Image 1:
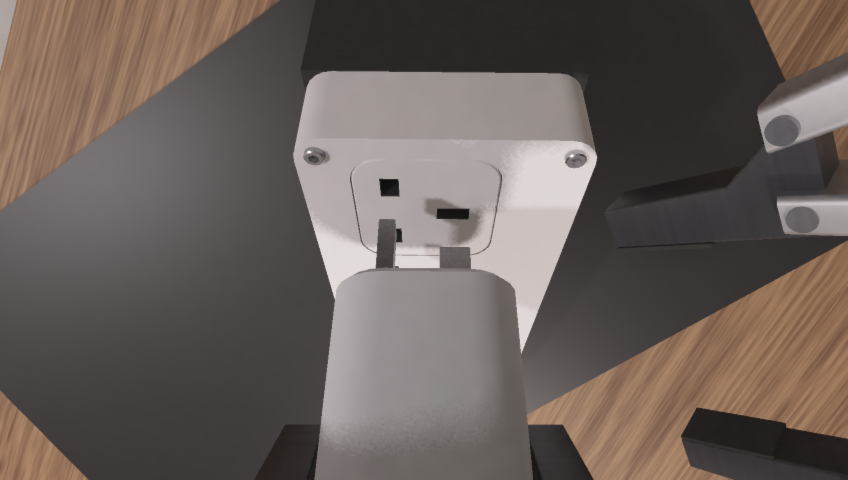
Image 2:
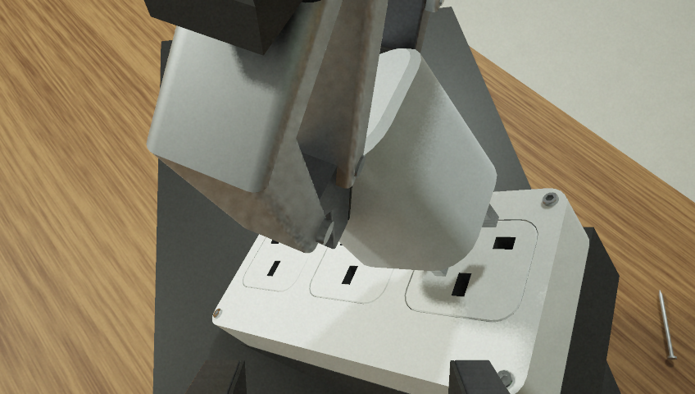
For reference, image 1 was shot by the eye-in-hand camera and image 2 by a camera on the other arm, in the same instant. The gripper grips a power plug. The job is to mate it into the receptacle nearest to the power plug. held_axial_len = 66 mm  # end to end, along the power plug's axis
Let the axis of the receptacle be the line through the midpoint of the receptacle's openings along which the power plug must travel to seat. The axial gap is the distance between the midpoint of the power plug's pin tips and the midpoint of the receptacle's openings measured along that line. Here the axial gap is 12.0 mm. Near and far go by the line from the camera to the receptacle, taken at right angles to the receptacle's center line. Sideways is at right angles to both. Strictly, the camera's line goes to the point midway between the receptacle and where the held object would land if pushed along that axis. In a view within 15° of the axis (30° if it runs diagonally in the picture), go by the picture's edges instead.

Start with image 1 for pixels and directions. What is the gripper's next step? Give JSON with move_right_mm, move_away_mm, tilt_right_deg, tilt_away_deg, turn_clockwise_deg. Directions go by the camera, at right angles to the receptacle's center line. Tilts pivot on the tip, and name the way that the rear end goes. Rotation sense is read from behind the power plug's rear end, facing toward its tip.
{"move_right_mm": -0.2, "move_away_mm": 0.1, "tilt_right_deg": 0, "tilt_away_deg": 0, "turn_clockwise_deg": 0}
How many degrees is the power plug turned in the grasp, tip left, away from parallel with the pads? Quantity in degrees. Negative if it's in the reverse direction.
-1
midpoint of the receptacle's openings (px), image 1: (425, 213)
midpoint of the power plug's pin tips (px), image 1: (426, 249)
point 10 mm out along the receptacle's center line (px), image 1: (425, 243)
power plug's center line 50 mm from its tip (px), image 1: (424, 447)
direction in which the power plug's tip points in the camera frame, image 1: [0.01, -0.83, 0.56]
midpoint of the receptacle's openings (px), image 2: (467, 265)
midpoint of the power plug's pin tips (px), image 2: (451, 247)
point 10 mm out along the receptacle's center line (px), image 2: (454, 249)
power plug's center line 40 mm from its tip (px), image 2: (386, 170)
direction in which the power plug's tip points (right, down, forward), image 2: [0.59, 0.61, 0.54]
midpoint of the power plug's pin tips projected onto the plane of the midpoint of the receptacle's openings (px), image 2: (467, 266)
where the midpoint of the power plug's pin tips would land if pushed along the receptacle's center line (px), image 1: (426, 213)
